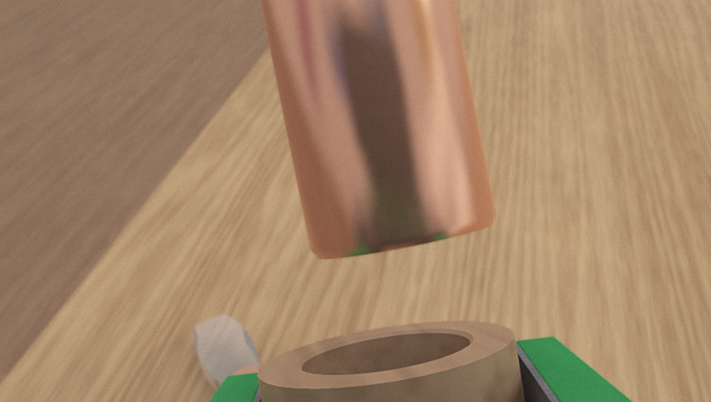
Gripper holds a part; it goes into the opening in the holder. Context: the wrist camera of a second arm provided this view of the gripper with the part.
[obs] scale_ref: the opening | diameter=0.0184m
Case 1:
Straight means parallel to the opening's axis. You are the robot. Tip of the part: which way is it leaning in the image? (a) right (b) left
a
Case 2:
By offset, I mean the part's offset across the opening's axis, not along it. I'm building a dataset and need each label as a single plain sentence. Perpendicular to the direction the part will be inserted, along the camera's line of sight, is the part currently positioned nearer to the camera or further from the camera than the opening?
It is positioned nearer to the camera.
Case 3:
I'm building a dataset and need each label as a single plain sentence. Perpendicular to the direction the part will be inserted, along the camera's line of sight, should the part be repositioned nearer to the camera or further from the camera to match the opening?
It should be repositioned further from the camera.
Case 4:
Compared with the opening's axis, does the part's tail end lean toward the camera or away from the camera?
toward
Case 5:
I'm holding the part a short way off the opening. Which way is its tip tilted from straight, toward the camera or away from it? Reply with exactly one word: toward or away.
away
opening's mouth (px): (384, 349)
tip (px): (404, 239)
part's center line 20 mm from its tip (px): (359, 15)
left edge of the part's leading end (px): (317, 257)
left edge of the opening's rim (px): (301, 362)
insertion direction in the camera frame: [0.16, 0.99, -0.04]
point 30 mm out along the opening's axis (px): (341, 78)
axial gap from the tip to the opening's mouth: 12 mm
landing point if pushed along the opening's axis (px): (426, 375)
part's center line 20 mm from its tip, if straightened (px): (367, 16)
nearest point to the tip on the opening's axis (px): (367, 240)
